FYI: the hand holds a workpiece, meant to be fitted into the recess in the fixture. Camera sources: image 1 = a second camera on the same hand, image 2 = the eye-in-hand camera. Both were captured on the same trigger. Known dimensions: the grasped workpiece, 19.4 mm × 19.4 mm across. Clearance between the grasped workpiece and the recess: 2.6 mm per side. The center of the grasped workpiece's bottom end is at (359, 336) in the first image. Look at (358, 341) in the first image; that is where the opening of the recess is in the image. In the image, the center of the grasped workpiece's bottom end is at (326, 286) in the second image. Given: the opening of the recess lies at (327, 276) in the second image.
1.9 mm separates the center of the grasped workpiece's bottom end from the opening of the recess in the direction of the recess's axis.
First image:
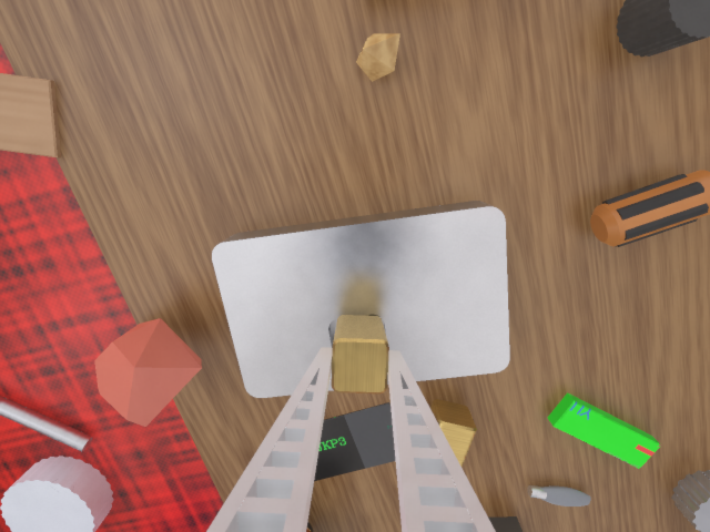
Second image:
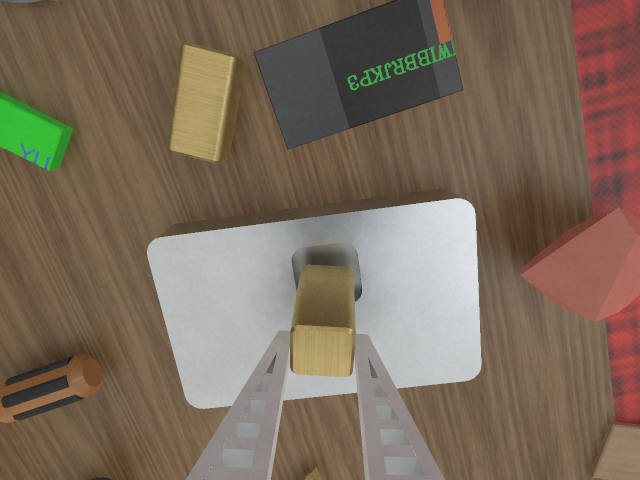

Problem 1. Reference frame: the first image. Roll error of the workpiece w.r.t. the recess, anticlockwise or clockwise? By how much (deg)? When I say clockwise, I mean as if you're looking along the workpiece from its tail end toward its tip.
clockwise, 10 degrees

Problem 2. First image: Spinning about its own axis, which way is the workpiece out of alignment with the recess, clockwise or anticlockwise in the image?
It's out clockwise.

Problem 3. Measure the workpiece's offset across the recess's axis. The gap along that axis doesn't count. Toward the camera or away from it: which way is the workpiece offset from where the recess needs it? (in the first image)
Toward

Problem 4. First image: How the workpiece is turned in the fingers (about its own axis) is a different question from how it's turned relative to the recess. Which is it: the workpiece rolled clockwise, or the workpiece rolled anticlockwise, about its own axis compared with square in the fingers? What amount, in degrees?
0 degrees

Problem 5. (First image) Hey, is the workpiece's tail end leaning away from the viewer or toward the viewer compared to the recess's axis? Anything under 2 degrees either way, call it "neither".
toward
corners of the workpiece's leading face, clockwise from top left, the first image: (339, 316), (380, 317), (378, 356), (338, 355)
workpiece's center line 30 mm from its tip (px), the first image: (359, 360)
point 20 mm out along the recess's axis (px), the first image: (357, 365)
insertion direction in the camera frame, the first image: [0.02, -0.29, 0.96]
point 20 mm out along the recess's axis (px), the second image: (326, 298)
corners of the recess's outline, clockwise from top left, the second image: (289, 249), (356, 240), (363, 302), (299, 309)
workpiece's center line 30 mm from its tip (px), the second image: (322, 340)
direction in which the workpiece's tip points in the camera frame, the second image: [0.05, -0.46, 0.88]
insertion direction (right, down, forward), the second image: [0.02, -0.30, 0.96]
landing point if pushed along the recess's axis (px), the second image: (326, 284)
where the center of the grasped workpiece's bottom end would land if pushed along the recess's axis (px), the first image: (359, 334)
